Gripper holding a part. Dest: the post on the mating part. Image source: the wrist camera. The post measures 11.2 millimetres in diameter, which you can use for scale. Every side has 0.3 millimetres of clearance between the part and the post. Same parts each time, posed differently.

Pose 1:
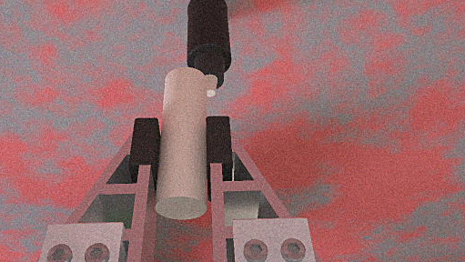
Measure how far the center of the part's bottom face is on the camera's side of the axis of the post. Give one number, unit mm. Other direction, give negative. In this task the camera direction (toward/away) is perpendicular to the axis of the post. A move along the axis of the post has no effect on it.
6.7
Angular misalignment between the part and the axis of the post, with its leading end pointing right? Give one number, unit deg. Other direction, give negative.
1
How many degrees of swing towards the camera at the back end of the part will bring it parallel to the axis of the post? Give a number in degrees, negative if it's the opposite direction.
6
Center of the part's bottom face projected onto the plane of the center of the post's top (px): (186, 79)
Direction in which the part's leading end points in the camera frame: [0.00, -0.76, 0.65]

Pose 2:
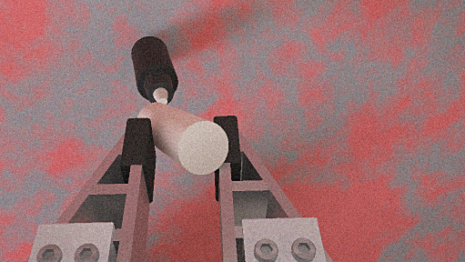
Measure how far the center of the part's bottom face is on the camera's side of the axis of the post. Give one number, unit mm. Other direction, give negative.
-2.0
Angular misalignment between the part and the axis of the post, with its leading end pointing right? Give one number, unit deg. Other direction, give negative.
-14
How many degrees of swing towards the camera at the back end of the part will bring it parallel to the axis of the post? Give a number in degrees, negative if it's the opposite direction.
-17
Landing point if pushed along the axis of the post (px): (153, 109)
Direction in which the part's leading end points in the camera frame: [-0.37, -0.08, 0.93]

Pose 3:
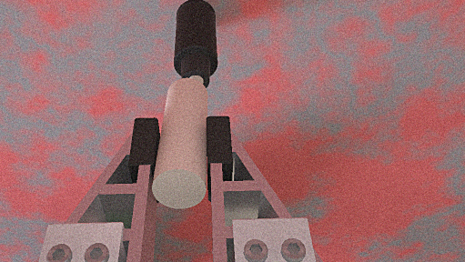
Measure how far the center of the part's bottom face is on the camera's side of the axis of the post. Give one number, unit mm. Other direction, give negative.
1.0
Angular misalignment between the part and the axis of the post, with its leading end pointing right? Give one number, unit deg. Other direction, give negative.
2
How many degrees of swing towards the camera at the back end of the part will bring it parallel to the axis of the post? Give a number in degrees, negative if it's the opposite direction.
-9
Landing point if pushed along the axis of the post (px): (187, 91)
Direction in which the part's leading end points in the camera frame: [0.01, -0.52, 0.85]

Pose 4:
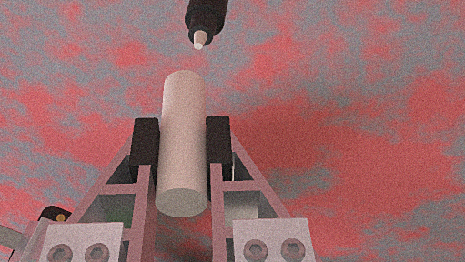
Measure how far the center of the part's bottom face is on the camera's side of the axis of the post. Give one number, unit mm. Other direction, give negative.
4.3
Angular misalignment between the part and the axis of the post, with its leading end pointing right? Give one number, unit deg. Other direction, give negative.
-9
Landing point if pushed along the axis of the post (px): (197, 36)
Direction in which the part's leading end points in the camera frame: [-0.02, -0.69, 0.72]

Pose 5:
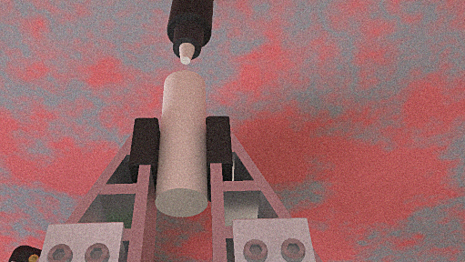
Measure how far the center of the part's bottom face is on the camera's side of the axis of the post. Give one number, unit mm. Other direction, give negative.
-4.1
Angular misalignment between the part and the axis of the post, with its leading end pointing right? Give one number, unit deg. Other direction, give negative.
-4
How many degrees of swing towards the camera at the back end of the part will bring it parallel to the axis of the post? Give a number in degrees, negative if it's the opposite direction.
2
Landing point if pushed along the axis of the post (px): (186, 70)
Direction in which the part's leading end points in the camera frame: [-0.02, -0.69, 0.72]

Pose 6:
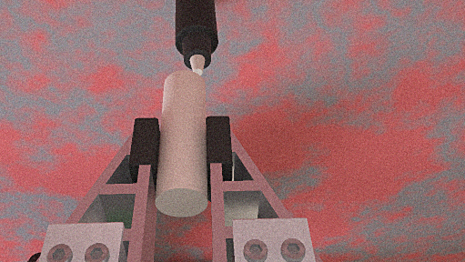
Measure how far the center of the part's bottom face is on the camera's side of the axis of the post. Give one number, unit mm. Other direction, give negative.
3.1
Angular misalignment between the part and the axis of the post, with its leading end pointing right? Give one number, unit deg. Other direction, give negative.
1
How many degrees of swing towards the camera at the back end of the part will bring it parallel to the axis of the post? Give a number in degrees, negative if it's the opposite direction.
-1
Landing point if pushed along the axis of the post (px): (184, 66)
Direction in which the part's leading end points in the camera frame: [-0.02, -0.69, 0.72]

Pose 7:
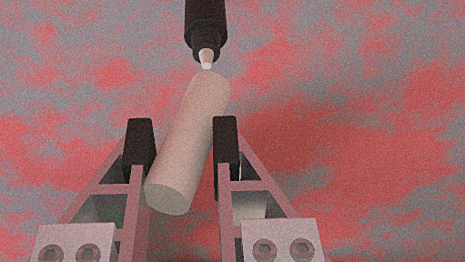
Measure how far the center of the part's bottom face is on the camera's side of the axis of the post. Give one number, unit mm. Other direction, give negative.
0.4
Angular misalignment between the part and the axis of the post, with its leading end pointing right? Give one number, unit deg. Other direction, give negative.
17
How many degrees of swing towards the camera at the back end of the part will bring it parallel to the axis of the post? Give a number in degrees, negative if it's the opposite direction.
-1
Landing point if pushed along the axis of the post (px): (210, 65)
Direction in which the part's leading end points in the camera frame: [0.28, -0.66, 0.70]
